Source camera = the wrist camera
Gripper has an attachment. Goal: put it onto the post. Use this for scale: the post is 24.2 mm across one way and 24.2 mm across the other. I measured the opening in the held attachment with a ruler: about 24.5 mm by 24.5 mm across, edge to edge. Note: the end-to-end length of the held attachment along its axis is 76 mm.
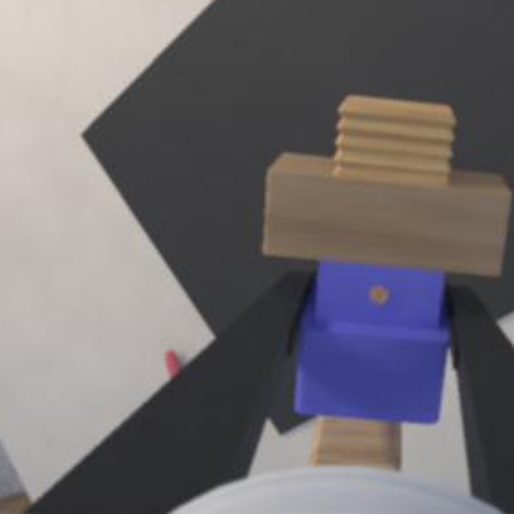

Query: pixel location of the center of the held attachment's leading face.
[370, 380]

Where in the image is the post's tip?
[357, 436]

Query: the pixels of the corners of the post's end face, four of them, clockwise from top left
[325, 410], [395, 412], [393, 465], [315, 462]

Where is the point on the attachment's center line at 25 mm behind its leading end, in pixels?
[379, 295]

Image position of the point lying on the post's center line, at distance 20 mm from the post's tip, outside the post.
[359, 374]

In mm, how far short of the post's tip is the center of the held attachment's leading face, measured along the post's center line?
15 mm

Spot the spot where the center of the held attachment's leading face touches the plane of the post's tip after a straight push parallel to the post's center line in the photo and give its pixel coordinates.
[369, 424]

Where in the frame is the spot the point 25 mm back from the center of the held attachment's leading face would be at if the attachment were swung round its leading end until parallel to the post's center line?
[373, 299]

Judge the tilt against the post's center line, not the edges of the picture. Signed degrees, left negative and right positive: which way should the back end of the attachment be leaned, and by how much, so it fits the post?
-3.7°

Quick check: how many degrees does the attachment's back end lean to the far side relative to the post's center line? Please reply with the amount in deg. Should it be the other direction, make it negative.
5.6

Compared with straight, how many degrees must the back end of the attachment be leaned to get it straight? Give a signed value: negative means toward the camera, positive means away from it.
-5.6°

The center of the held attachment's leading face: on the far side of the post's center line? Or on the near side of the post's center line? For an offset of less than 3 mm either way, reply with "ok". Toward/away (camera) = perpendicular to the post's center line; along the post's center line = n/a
Far side

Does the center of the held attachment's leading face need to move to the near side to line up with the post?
Yes
